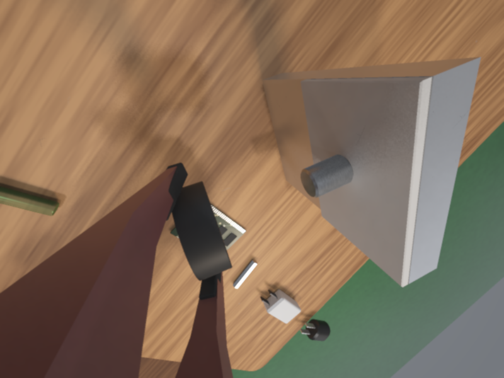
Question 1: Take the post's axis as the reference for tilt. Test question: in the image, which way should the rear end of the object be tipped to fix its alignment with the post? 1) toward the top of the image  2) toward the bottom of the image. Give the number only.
2
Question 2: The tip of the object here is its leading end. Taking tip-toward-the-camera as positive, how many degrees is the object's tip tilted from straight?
-3 degrees
